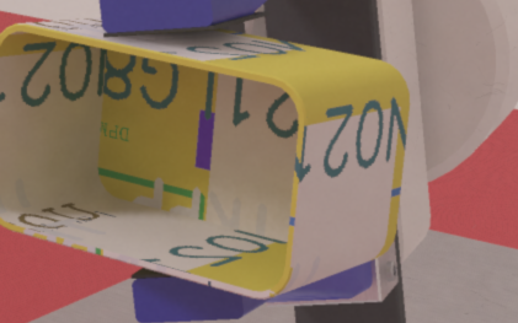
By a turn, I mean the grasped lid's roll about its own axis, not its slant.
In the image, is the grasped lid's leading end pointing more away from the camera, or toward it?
toward
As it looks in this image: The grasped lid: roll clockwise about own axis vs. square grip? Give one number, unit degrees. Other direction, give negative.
11
